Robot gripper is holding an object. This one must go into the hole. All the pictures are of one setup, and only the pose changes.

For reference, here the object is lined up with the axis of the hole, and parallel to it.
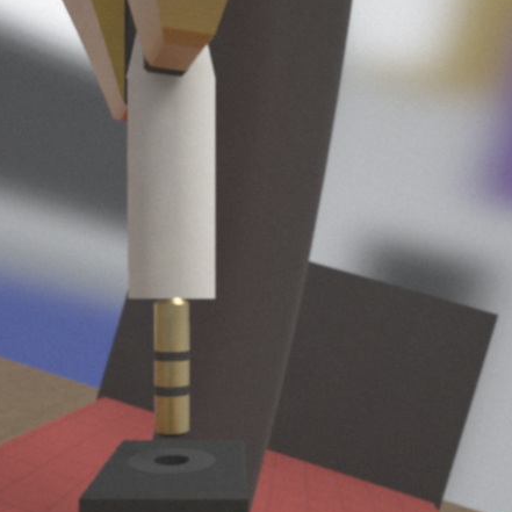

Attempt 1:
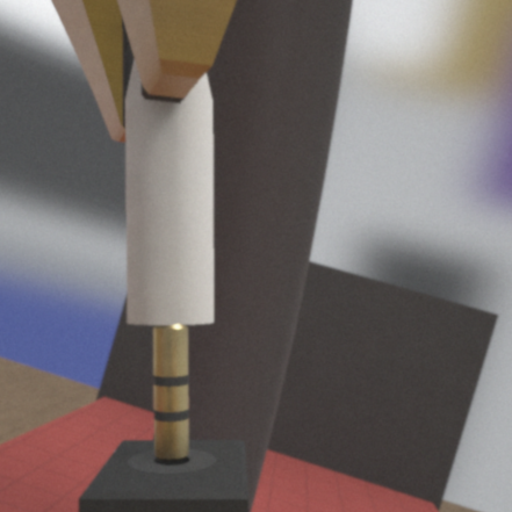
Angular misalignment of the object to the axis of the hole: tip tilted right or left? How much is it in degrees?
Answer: 0°

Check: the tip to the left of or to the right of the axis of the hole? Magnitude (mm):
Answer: 0.0 mm

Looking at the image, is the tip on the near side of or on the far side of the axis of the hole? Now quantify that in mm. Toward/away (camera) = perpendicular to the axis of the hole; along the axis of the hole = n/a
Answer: 0.0 mm
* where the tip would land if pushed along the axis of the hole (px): (171, 460)
